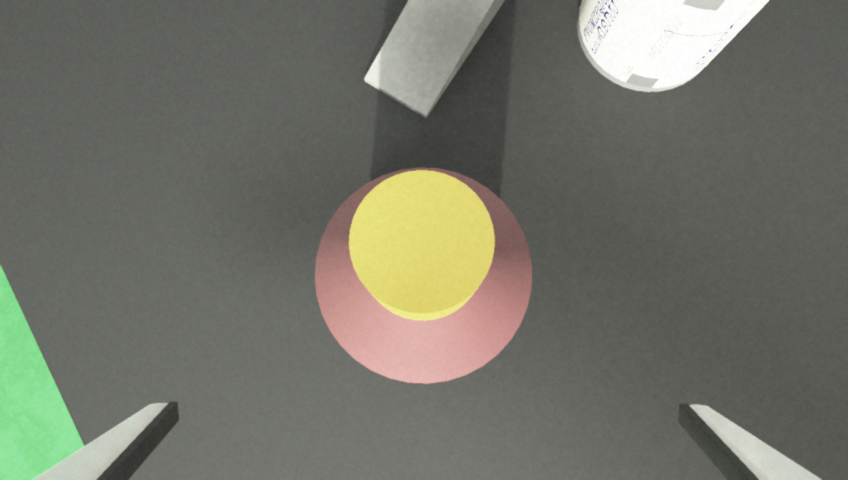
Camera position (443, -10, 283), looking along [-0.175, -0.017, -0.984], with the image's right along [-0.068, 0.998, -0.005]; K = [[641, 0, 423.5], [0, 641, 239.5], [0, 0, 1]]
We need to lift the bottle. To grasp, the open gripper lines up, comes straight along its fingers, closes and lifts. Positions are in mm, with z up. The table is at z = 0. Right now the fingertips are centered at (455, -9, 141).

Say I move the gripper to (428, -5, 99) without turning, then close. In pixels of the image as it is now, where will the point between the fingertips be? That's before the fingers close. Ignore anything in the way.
(447, 302)

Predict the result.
It's held firmly, and lifts cleanly.
